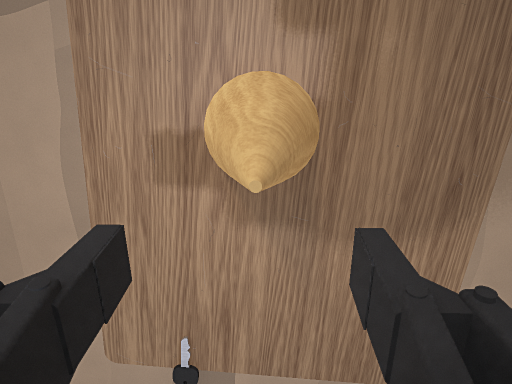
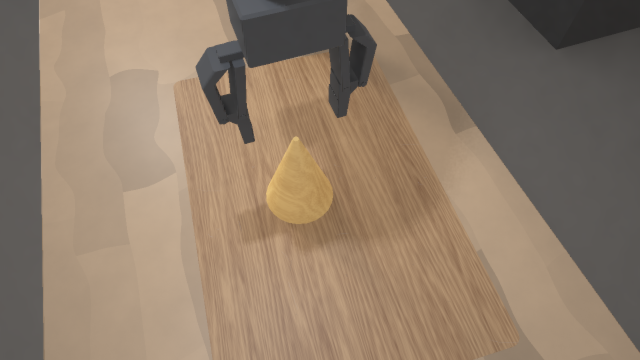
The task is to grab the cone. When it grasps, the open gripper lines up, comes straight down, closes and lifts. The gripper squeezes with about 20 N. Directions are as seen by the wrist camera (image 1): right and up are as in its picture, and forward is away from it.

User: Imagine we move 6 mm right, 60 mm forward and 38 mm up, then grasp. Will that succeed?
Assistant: Yes
